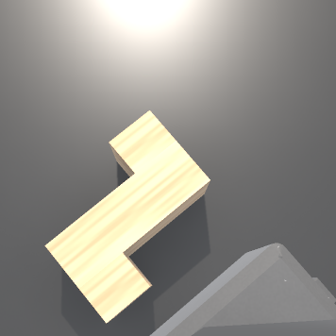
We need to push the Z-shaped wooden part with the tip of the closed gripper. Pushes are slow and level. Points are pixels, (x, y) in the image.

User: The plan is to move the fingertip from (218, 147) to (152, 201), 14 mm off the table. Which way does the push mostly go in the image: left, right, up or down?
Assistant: left

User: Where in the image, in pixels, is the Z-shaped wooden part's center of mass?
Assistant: (131, 217)

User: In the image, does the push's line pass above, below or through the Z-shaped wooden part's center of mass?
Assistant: Through it

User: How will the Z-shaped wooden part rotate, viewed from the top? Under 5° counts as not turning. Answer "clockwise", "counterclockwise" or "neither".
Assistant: neither
